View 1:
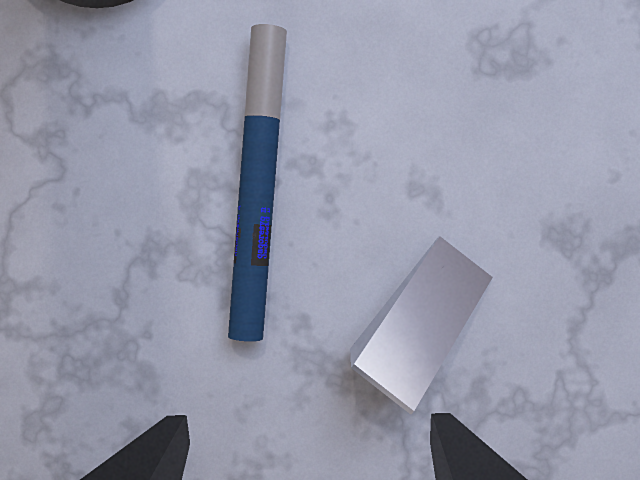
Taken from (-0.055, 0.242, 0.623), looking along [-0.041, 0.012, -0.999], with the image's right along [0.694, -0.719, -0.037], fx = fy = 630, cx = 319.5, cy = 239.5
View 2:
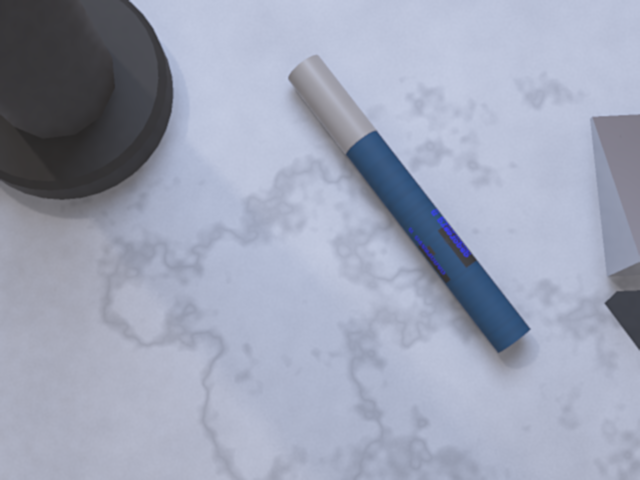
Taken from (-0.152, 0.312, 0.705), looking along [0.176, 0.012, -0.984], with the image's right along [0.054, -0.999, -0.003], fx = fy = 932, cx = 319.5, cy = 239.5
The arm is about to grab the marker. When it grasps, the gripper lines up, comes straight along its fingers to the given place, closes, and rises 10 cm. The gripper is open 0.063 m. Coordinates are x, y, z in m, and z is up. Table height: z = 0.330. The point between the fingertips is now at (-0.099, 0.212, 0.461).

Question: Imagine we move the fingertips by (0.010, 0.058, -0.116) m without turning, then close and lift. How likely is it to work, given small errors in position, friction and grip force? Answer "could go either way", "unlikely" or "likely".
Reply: could go either way
